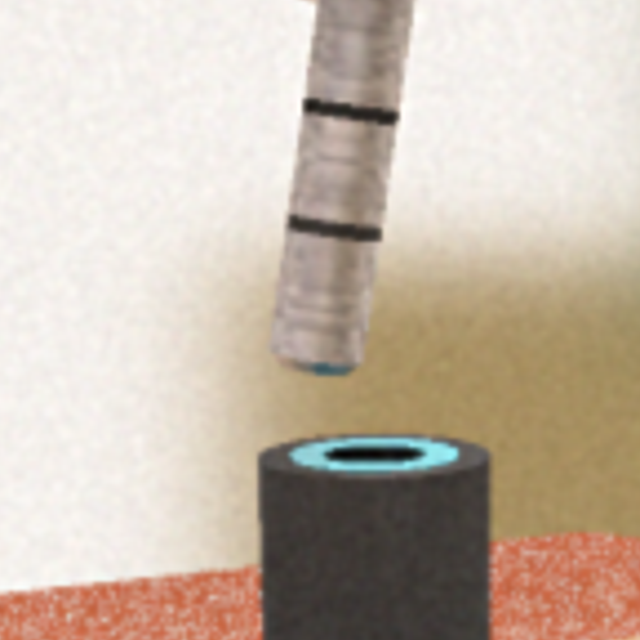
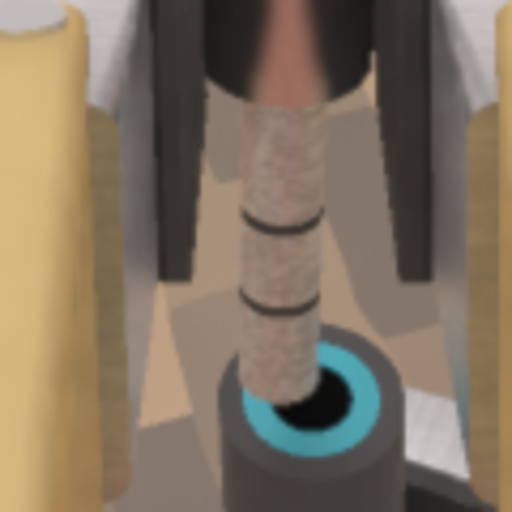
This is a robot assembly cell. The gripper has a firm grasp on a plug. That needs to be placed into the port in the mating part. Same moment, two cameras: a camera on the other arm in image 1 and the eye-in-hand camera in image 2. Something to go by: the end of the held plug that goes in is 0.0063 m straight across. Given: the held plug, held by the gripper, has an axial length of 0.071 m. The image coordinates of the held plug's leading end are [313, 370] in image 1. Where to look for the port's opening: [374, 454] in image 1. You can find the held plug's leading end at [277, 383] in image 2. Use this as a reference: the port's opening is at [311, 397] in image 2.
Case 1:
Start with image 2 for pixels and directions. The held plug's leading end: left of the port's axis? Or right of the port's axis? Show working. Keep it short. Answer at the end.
Tip at [277, 383], port at [311, 397]
Gap along the axis ≈ 5.5 mm
Pushed straight in, it lands at [278, 430]
Its miss has a component of 33.3 px left
Scale that way ≈ 12.25 px/mm
Offset = 33.3 / 12.25 = 2.7 mm
Answer: left
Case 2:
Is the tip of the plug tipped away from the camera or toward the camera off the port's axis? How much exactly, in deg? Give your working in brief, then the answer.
If it were straight, the plug would be seen about 39° from end-on
It's seen about 48° from end-on
Its tail end leans 48 - 39 = 9° away from the camera, so its tip points toward the camera
Answer: toward, 9 degrees
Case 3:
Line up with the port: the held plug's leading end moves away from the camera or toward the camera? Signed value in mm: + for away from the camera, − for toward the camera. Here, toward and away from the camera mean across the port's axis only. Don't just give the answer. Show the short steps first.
Image 2: tip at [277, 383], port at [311, 397]
Image 1: tip at [313, 370], port at [374, 454]
Let g be the gap along the axis, d the offset away from image 2's camera, and s the offset to the right in image 2
s ≈ -2.7 mm
In image 2 it looks 1.0 mm out along the axis: 0.63 g + 0.78 d + 0.01 s = 1.0
In image 1 it looks 5.6 mm out along the axis: 0.98 g + 0.07 d - 0.17 s = 5.6
Solving: g = 5.5 mm, d = -3.1 mm
Answer: +3.1
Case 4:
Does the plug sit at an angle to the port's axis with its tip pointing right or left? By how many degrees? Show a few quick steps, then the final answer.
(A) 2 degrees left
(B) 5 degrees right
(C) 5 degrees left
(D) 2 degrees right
Tip at [277, 383]
30 mm back along its center line: [285, 58]
If it were straight, that would be at [269, 98]
The difference has a component of 16.6 px right
At about 13.66 px/mm, that's 16.6 / 13.66 = 1.2 mm
Its tail end leans asin(1.2 / 30) = 2° that way, so its tip points left
Answer: A
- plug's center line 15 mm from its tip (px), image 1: [346, 143]
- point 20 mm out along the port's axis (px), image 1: [369, 148]
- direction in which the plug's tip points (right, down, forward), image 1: [-0.14, 0.98, 0.16]
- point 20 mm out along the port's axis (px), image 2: [308, 221]
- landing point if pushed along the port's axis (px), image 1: [315, 451]
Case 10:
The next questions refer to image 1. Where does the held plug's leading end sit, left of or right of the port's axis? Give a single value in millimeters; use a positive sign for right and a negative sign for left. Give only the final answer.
-3.9
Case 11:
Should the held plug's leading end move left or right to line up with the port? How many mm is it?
right, 3.9 mm
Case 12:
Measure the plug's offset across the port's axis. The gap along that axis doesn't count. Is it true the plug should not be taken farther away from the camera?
Yes
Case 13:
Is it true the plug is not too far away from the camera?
No
